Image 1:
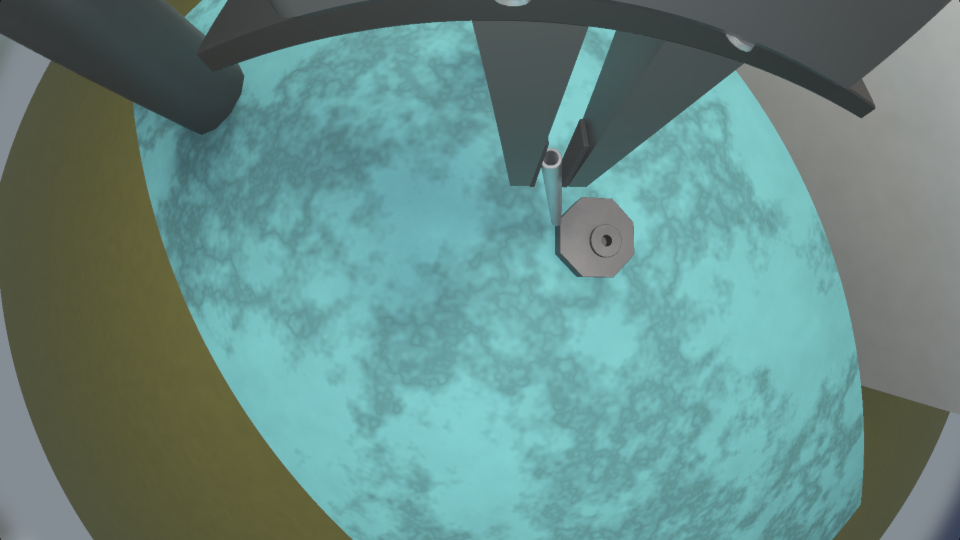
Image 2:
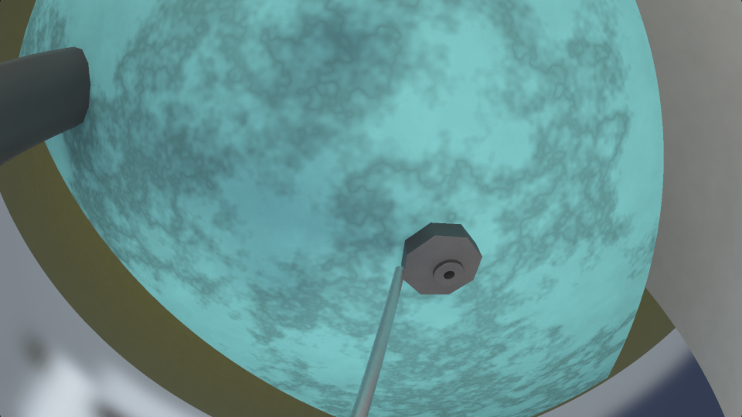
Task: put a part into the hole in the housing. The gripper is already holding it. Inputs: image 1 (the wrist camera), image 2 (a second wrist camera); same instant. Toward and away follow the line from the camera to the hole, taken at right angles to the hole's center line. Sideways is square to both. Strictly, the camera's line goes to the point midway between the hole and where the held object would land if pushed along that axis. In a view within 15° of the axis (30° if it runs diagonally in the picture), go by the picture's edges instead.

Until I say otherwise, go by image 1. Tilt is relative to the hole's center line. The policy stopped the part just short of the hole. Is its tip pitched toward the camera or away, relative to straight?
Its tip is pitched away from the camera.
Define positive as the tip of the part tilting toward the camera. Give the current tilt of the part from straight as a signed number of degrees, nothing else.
-12
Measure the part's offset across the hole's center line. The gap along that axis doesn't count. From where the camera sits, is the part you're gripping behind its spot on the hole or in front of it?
In front
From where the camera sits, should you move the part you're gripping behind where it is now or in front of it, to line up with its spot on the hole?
Behind
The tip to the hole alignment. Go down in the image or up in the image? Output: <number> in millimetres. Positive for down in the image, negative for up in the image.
23
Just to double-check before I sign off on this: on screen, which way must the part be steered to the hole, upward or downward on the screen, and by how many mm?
Downward, 23 mm
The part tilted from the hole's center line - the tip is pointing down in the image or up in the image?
down
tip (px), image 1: (556, 221)
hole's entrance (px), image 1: (606, 240)
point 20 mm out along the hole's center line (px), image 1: (618, 237)
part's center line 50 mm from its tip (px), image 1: (555, 204)
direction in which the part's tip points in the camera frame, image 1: [0.23, 0.01, 0.97]
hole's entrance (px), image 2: (449, 275)
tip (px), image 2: (400, 270)
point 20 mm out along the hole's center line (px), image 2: (455, 296)
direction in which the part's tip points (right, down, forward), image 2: [0.24, -0.45, 0.86]
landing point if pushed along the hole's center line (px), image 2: (399, 261)
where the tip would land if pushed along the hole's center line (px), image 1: (553, 222)
